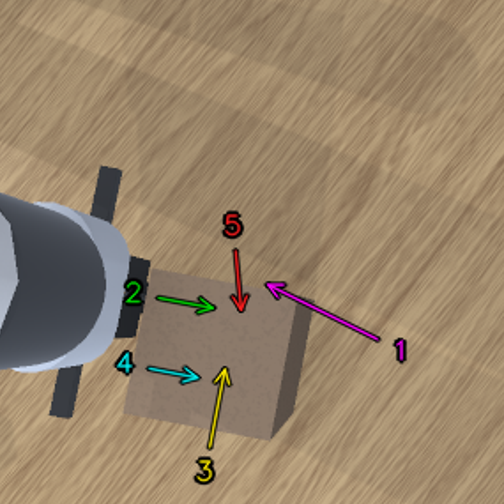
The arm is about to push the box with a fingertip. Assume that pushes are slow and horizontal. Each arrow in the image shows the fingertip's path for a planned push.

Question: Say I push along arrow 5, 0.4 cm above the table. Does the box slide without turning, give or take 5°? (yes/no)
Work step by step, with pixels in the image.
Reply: The push goes from [235, 250] to [241, 310].
In the image, it goes mostly down.
The center of mass is at [231, 349]. Projected to the push's height, it's at [246, 346].
The push's line passes through the center of mass.
Pushing down, through the center of mass, slides it with almost no turn.
Answer: yes
